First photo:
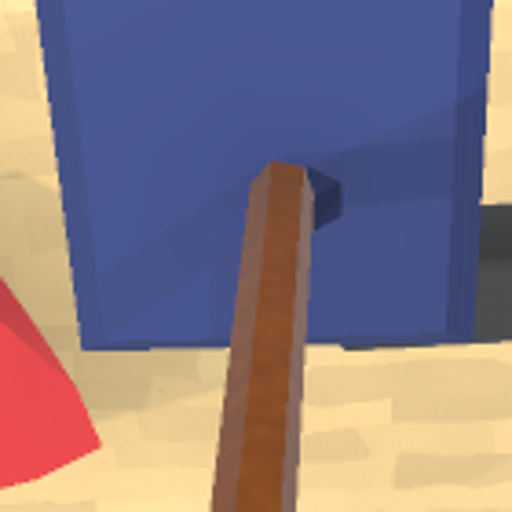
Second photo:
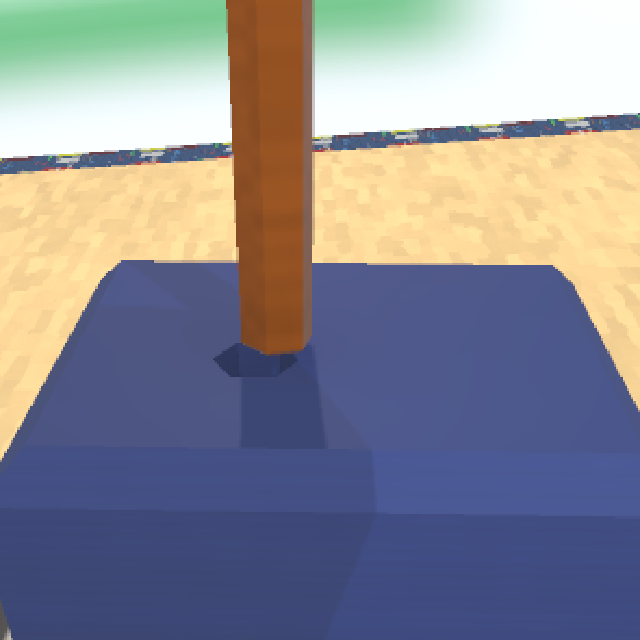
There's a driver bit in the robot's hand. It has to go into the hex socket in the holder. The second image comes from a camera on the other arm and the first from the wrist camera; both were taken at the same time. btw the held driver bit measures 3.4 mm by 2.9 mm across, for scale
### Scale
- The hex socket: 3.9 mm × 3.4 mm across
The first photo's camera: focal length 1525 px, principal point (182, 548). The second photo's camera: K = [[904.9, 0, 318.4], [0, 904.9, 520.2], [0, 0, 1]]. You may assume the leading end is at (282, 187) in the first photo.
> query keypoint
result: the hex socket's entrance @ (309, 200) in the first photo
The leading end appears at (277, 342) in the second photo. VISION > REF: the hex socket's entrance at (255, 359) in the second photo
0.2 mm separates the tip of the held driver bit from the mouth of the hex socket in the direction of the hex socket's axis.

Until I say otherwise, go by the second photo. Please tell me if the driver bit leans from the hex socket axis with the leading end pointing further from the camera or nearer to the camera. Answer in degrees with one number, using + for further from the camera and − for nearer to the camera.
-1
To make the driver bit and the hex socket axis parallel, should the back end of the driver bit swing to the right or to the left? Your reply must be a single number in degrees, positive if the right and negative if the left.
0
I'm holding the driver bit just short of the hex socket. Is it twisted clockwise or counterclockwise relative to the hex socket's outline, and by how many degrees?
Counterclockwise, 17 degrees.
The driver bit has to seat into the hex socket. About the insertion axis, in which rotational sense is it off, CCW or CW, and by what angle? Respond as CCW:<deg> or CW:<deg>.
CCW:17
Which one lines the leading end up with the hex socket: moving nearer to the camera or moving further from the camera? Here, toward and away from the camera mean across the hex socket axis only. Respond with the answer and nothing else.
Nearer
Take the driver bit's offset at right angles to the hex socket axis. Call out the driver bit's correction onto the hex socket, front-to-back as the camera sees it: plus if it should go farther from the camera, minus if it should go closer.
-1.3 mm
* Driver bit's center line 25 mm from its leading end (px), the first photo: (256, 471)
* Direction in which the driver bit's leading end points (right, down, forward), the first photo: [0.09, -0.64, 0.77]
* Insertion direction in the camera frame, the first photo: [0.07, -0.64, 0.77]
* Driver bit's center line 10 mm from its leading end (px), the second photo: (272, 109)
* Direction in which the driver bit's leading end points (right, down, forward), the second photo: [-0.01, 0.81, 0.58]
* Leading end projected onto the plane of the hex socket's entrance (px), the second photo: (277, 346)
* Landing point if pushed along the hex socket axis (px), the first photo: (282, 185)
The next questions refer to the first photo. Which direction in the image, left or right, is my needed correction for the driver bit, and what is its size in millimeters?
Right, 1.4 mm
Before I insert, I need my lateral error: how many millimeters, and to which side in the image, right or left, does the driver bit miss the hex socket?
1.4 mm, left
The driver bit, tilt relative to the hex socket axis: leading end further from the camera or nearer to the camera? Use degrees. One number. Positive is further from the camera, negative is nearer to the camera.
0
